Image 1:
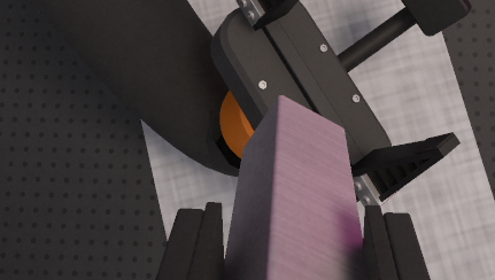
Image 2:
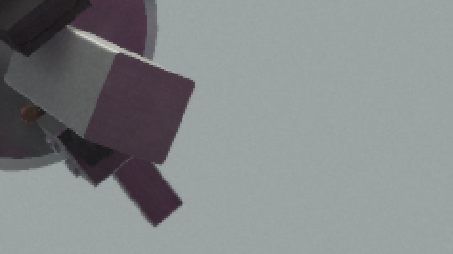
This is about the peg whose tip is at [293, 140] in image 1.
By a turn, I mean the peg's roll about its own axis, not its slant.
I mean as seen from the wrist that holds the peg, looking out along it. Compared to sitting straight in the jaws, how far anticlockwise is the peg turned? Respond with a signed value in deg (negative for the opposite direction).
-31
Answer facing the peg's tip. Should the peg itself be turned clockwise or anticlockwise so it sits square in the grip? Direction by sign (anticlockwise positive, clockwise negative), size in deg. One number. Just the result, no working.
-31
